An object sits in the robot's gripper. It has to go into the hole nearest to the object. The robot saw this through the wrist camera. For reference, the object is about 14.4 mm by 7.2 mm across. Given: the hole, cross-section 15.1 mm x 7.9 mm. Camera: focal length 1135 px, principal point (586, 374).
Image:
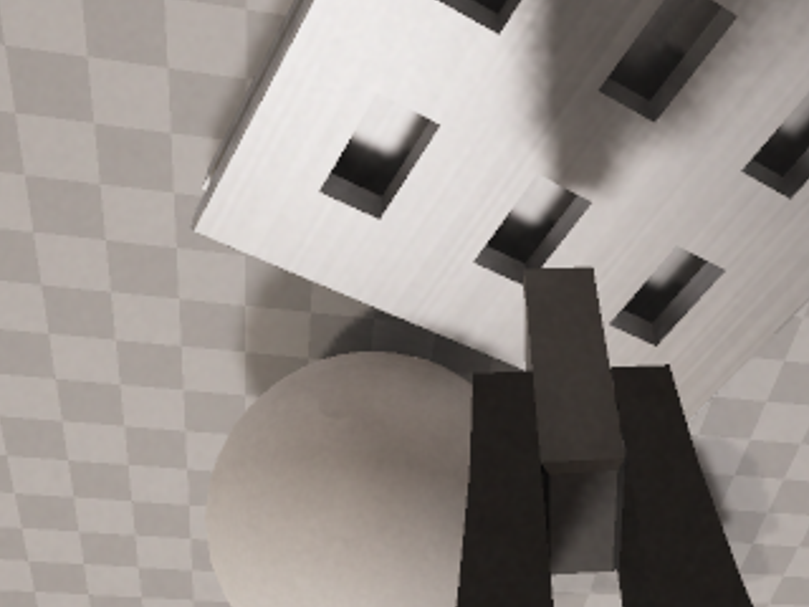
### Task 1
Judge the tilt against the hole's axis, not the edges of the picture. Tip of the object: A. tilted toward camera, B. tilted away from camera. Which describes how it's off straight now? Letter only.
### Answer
B
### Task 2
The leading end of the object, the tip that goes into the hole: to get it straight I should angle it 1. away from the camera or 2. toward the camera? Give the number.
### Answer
2
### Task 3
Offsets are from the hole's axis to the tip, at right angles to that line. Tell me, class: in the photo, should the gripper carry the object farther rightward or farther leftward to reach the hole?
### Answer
It should carry it farther leftward.
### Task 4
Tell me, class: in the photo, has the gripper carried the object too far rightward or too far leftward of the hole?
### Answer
It has carried it too far rightward.
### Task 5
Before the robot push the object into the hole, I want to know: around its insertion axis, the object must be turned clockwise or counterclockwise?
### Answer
Clockwise
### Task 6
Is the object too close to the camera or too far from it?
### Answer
Too close
